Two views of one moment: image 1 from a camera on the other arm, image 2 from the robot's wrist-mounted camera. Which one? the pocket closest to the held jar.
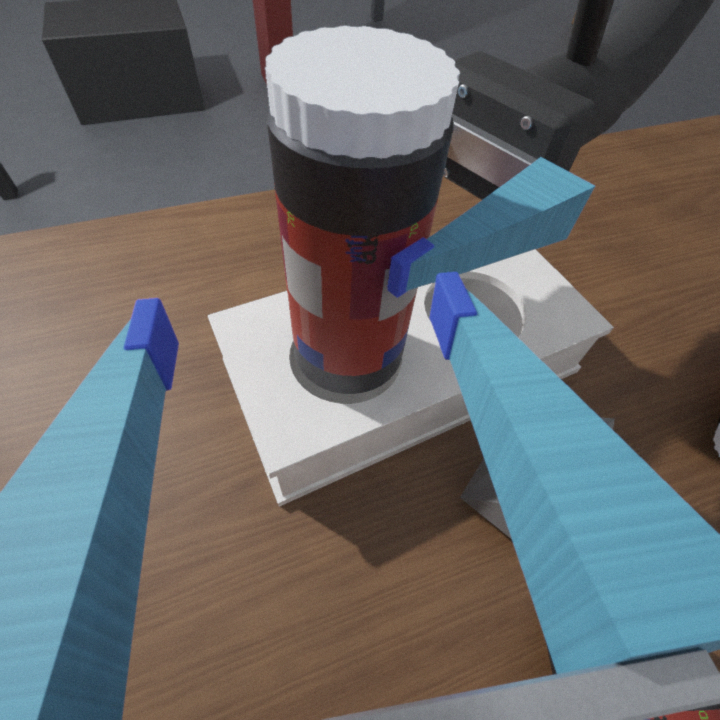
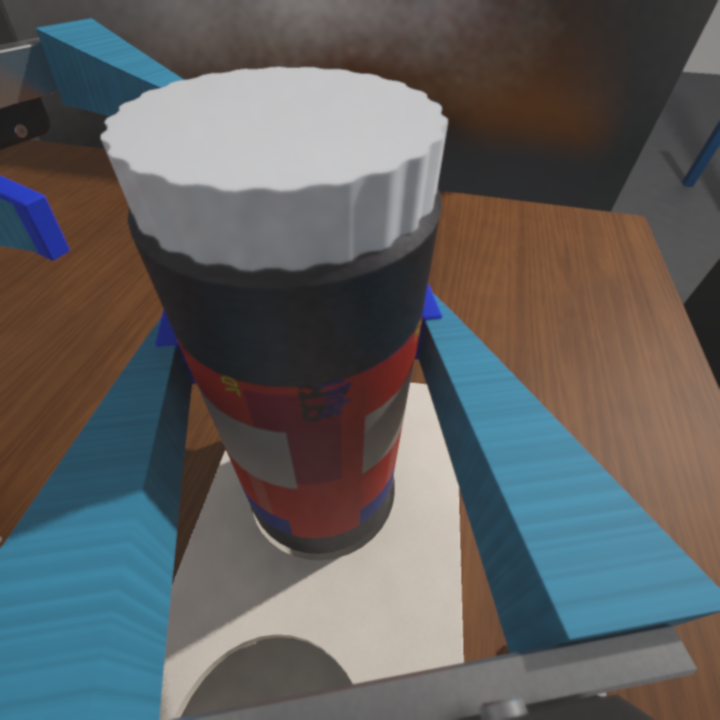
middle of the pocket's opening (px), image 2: (322, 482)
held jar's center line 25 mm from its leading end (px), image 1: (350, 320)
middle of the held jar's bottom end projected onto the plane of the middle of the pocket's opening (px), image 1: (348, 354)
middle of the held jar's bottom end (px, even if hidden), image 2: (321, 481)
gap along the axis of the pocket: 4.5 mm
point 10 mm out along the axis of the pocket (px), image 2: (321, 472)
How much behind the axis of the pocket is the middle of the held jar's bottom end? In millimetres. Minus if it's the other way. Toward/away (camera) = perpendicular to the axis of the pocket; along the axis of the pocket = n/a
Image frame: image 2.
-1.3
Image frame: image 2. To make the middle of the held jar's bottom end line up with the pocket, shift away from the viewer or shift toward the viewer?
away
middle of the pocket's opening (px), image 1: (345, 354)
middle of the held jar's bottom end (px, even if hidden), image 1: (348, 349)
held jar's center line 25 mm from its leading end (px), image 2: (317, 451)
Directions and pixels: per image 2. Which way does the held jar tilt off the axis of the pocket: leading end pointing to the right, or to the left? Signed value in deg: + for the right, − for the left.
+0.1
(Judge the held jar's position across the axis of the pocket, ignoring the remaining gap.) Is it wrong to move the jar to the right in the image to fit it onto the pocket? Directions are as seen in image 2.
No
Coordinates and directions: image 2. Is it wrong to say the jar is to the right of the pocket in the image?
Yes
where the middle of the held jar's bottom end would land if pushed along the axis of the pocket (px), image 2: (321, 485)
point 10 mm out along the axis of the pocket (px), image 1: (346, 343)
